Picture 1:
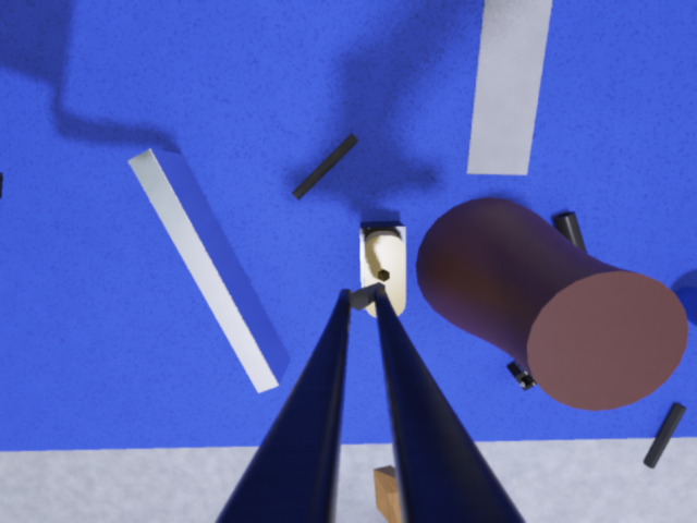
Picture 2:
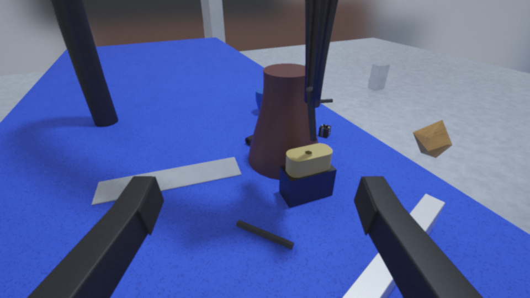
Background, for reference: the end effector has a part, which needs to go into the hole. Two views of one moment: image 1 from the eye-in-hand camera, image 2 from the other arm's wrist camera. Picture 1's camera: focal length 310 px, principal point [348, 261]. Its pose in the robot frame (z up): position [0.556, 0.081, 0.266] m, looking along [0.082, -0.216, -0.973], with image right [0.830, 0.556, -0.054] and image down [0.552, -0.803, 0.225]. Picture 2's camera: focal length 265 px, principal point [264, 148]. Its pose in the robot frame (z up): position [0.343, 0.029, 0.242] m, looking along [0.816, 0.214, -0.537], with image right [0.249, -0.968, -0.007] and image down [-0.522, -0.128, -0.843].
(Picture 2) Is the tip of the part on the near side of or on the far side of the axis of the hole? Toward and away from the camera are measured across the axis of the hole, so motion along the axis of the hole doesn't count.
Near side
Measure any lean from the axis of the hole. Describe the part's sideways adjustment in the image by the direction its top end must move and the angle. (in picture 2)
Right, 7°
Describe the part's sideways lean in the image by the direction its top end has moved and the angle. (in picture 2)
Left, 7°
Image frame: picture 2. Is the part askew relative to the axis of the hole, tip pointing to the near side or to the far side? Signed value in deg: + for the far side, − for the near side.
15
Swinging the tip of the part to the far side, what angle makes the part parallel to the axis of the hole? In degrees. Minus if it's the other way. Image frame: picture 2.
-15
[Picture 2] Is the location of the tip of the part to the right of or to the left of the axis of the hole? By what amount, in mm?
Right, 4 mm
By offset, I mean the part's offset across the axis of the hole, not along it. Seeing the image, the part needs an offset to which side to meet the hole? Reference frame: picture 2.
The left
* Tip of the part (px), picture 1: [379, 288]
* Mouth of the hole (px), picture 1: [383, 275]
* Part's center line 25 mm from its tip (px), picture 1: [373, 292]
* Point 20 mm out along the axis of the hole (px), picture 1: [385, 285]
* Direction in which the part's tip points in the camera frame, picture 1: [0.22, 0.02, 0.98]
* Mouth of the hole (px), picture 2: [308, 152]
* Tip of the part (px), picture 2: [313, 139]
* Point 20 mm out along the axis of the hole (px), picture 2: [309, 137]
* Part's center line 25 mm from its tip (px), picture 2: [312, 121]
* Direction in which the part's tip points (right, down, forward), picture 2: [0.18, 0.68, 0.71]
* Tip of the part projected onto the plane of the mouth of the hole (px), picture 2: [311, 153]
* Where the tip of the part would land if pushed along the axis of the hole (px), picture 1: [378, 279]
